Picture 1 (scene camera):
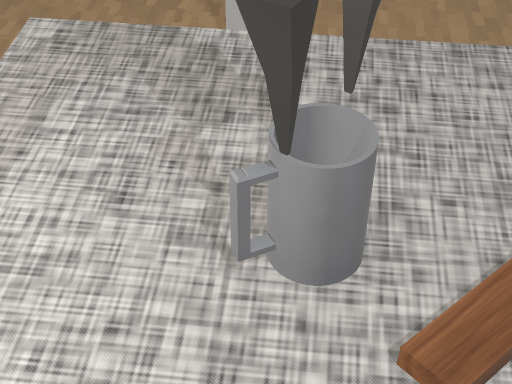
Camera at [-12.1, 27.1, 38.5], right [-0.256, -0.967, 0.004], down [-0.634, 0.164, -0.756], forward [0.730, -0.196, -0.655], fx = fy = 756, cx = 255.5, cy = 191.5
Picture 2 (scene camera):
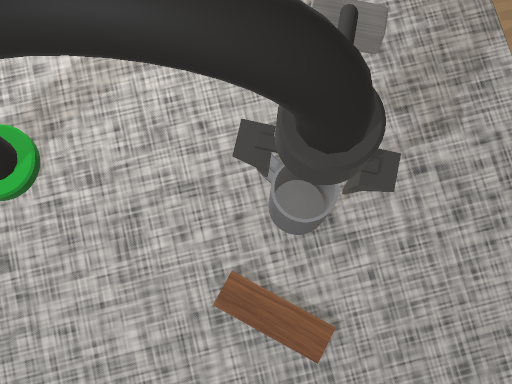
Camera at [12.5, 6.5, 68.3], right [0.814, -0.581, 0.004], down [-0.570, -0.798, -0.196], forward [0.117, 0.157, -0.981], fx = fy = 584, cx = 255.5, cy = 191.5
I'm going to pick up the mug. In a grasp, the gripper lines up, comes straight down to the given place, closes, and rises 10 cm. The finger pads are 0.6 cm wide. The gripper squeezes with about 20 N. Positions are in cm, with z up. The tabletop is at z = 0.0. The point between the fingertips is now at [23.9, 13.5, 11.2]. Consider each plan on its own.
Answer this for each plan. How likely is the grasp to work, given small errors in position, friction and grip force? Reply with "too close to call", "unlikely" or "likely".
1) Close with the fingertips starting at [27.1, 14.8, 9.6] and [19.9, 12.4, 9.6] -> likely
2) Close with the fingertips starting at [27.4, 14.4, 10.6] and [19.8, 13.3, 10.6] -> unlikely
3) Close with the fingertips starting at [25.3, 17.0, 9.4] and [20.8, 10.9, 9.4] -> likely
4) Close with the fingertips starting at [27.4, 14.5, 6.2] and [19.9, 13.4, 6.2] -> likely
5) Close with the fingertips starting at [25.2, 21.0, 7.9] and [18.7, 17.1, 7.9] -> too close to call
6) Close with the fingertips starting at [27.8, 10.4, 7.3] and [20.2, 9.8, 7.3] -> unlikely
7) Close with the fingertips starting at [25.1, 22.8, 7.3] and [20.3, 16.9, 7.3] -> unlikely
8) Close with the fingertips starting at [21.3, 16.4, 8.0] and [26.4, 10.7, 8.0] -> likely
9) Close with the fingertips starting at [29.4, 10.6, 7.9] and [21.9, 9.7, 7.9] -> unlikely
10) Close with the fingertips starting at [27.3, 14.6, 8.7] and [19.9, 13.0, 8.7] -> likely
